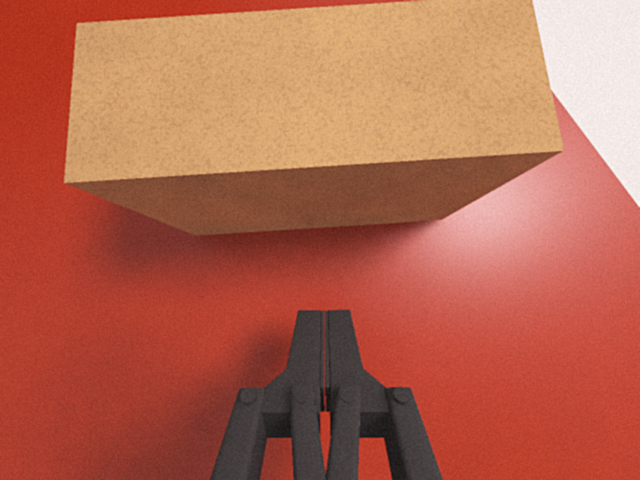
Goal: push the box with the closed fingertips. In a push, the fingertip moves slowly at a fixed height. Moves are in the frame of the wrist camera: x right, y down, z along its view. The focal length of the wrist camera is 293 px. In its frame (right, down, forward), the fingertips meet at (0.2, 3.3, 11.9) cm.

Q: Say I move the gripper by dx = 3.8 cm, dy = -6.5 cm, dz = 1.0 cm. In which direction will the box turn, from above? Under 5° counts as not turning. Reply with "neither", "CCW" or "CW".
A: CCW
